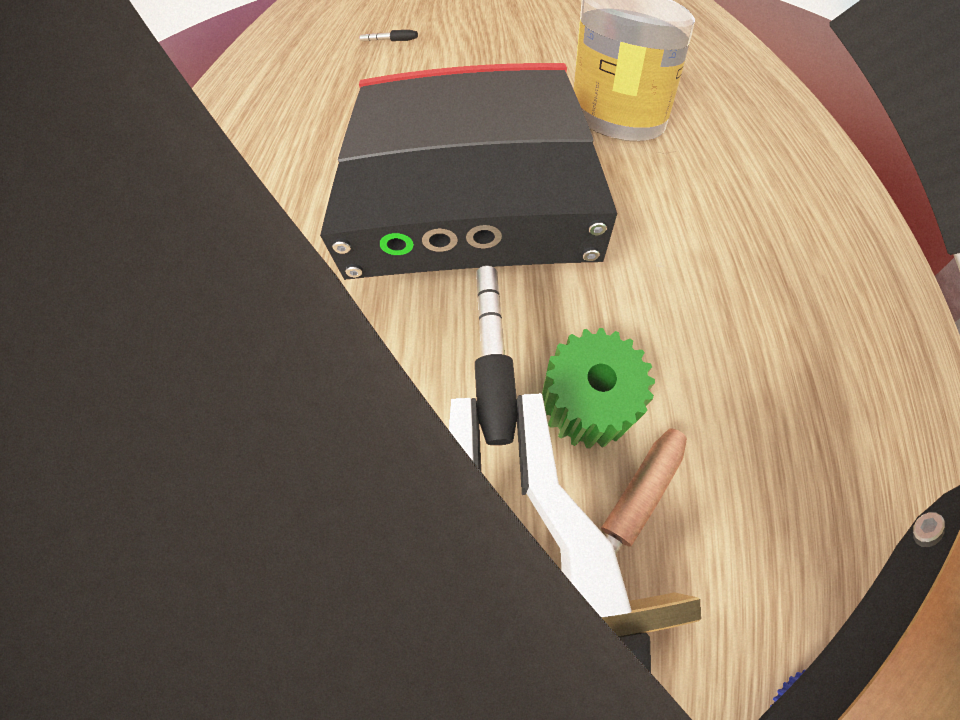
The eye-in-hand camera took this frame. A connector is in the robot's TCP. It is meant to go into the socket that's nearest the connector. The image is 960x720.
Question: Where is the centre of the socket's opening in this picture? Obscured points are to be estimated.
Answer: (483, 237)
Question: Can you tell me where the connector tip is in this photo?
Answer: (486, 270)
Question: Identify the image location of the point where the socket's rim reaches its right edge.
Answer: (494, 236)
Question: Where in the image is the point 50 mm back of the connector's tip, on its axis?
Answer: (499, 436)
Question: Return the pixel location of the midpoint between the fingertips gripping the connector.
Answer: (497, 405)
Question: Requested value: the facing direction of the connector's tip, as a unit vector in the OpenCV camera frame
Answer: [-0.06, -0.91, 0.41]
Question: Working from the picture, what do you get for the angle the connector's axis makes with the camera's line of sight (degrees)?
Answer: 54°
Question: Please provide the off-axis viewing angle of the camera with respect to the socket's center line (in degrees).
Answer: 49°
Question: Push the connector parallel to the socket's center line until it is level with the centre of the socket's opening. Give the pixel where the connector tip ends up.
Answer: (484, 243)
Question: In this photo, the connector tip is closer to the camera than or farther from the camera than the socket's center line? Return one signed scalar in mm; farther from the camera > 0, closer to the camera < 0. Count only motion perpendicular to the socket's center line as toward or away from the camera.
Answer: 3.0
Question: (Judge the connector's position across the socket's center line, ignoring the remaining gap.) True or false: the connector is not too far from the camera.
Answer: False
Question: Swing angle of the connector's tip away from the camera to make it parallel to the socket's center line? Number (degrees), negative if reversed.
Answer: 0
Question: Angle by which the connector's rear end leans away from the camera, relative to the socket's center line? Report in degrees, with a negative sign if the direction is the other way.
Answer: 0
